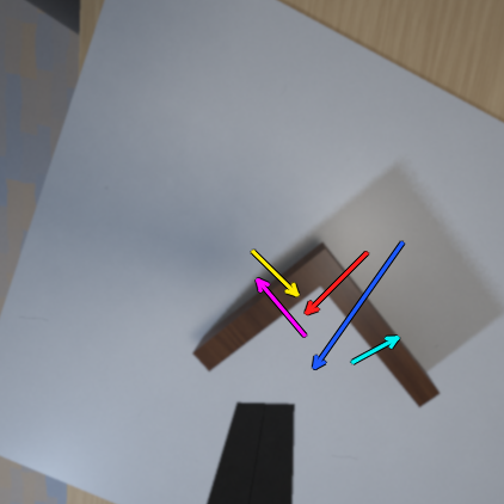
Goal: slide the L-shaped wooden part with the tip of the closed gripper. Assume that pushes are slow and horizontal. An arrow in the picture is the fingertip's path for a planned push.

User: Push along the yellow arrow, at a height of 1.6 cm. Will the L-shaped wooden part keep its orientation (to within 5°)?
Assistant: Yes.
